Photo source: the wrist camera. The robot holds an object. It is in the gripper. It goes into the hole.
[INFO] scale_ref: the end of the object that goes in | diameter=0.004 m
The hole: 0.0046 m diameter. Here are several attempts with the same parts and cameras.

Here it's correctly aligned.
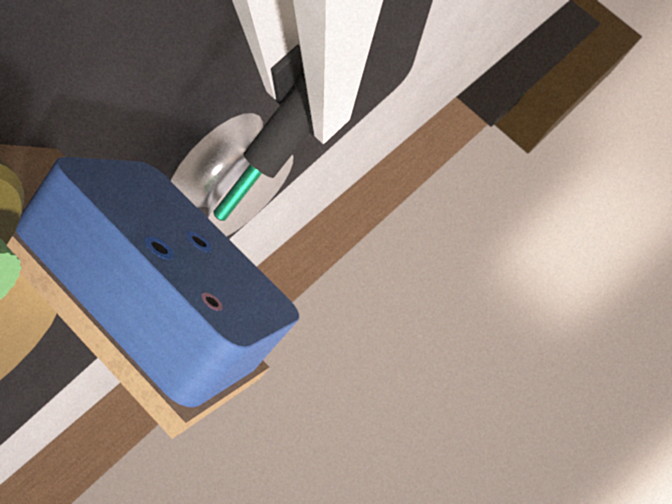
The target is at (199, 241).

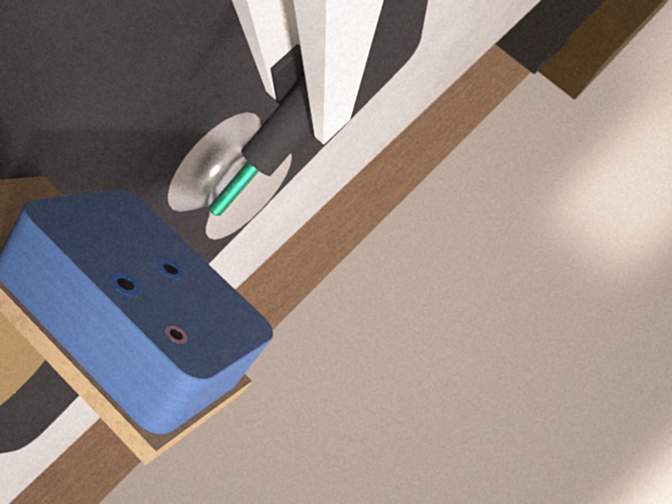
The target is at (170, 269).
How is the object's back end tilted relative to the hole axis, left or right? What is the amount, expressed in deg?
7 deg right

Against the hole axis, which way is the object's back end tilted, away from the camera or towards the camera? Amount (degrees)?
3 deg away

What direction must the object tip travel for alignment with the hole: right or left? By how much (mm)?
1 mm left
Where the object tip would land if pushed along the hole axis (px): (174, 271)

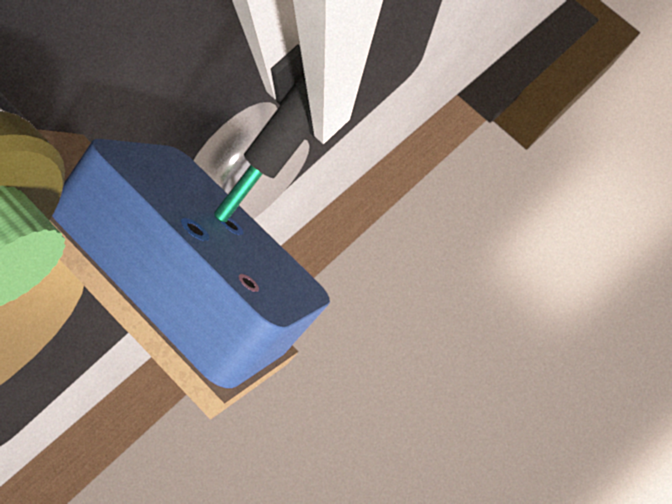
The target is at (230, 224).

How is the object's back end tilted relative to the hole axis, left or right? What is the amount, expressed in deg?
1 deg left

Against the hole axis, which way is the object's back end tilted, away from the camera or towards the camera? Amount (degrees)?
0 deg

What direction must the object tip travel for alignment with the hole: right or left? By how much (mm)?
3 mm right
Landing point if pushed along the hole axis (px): (218, 218)

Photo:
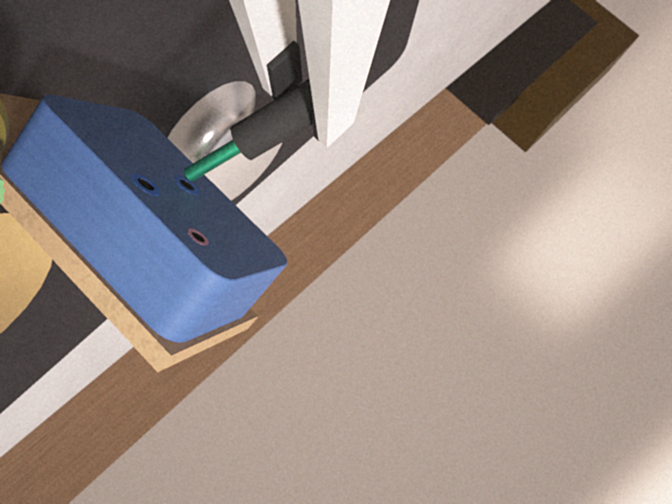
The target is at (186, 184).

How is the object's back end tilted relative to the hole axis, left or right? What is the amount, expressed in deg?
20 deg right

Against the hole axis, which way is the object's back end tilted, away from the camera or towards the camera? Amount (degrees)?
8 deg towards

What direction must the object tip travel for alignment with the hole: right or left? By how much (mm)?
1 mm right
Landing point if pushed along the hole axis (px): (182, 183)

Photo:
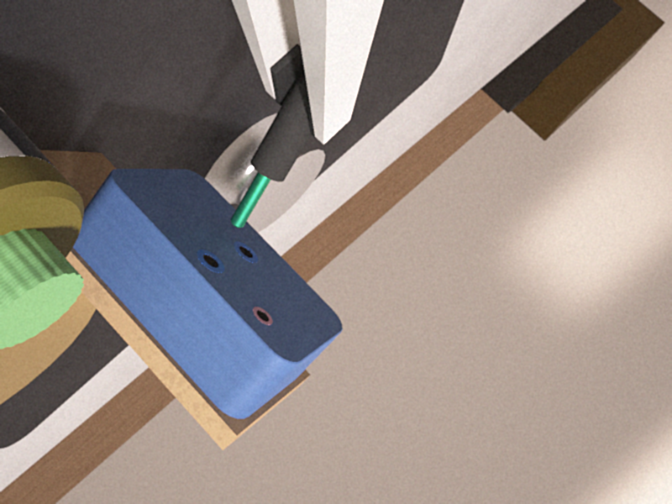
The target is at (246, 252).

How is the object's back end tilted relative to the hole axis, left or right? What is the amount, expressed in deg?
8 deg left

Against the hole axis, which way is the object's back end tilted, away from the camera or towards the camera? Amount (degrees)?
4 deg towards

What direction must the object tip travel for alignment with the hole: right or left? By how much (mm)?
7 mm right
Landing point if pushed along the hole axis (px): (228, 233)

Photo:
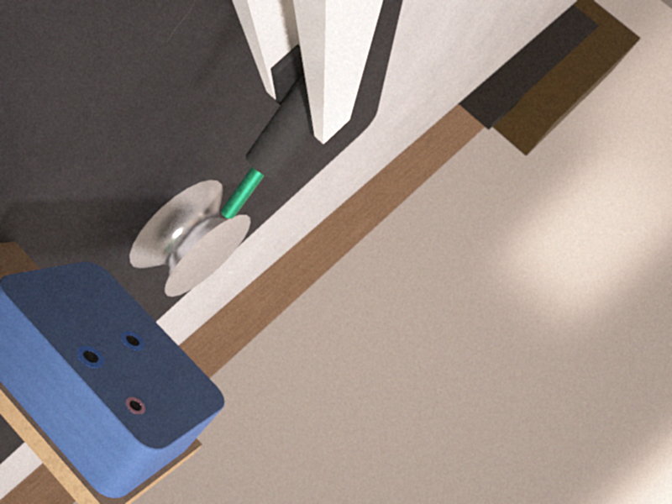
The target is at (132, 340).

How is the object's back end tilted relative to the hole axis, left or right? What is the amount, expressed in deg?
2 deg left

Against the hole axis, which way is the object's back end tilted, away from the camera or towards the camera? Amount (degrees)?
7 deg towards

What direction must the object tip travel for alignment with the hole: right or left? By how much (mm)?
1 mm right
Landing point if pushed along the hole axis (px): (126, 343)

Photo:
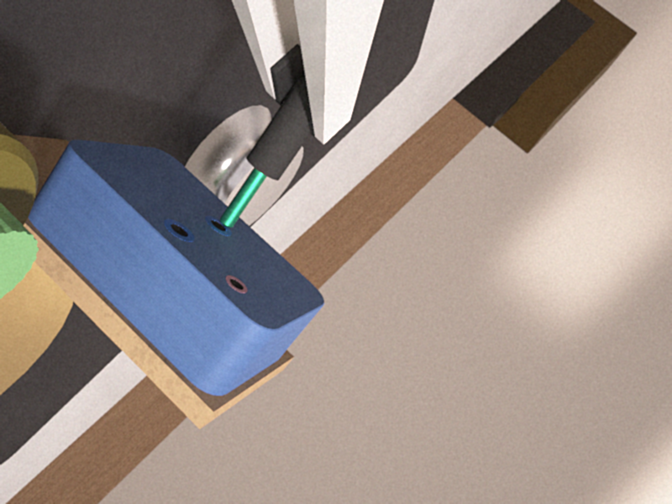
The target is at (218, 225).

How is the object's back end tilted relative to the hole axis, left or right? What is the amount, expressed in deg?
2 deg left

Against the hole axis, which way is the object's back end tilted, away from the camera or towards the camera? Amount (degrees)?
1 deg away

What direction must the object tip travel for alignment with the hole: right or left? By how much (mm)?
1 mm left
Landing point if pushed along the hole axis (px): (224, 224)

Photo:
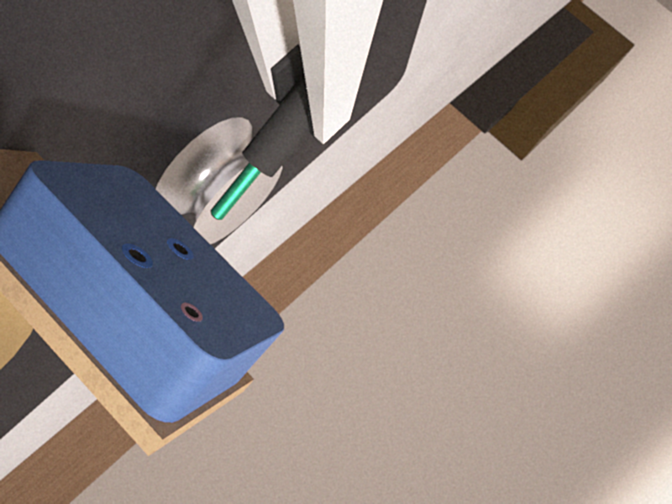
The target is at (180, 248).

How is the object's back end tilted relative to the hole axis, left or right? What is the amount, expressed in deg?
1 deg right

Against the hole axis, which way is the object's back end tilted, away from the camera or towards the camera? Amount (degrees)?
1 deg away

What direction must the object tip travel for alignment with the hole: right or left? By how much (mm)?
2 mm left
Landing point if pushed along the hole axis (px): (191, 246)
